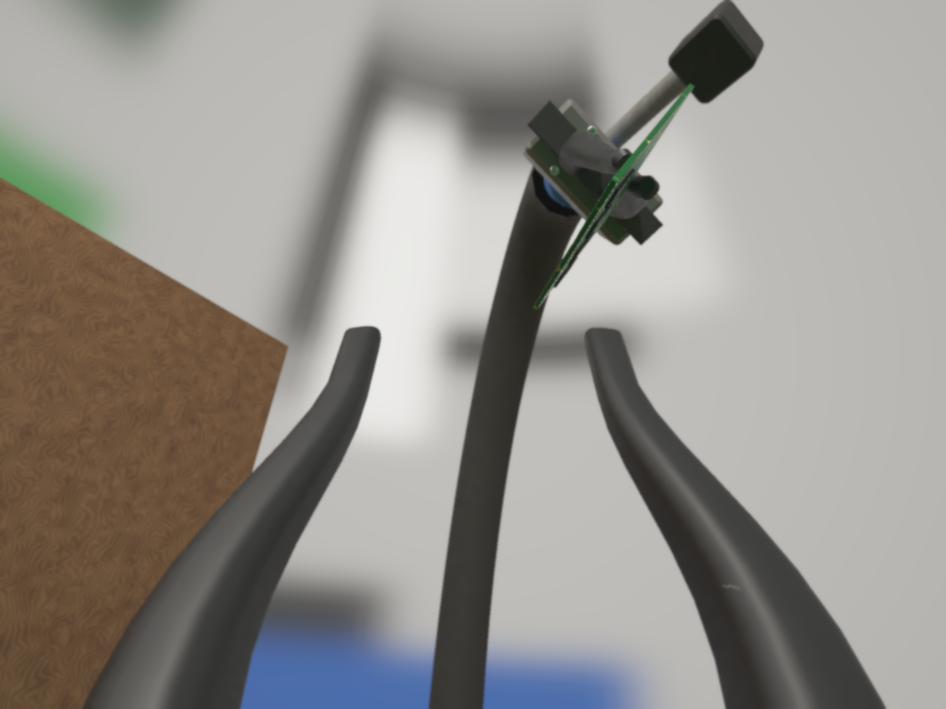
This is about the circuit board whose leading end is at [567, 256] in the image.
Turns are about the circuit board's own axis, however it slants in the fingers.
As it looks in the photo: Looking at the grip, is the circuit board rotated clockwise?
no

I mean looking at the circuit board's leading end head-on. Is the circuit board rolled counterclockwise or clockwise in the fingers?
counterclockwise

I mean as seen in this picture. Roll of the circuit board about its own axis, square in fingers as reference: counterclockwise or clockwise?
counterclockwise

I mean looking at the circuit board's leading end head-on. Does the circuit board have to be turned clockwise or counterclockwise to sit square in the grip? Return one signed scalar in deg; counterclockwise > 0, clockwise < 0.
-17
